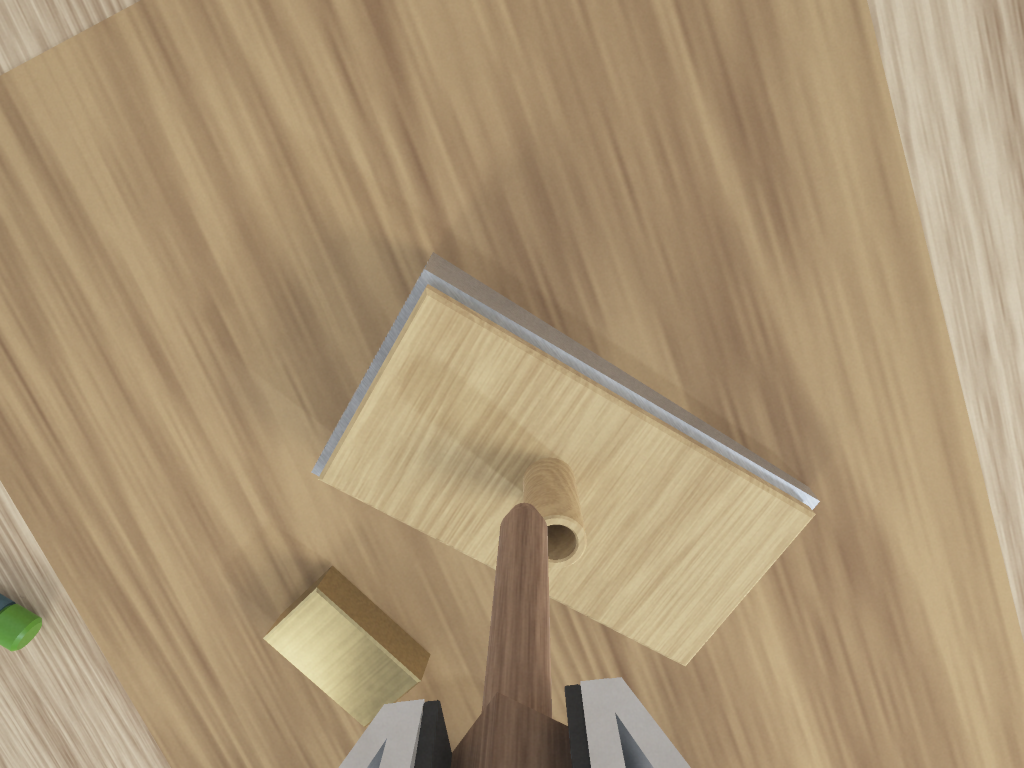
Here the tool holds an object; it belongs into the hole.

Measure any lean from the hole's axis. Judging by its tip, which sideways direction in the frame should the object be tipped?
Left
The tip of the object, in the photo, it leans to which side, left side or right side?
right
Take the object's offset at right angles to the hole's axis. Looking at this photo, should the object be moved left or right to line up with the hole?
It should be moved right.
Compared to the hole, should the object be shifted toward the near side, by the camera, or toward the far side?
Toward the far side, 15 mm.
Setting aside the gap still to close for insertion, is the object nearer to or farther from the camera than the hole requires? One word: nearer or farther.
nearer
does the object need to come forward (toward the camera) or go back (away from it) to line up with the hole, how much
back, 15 mm
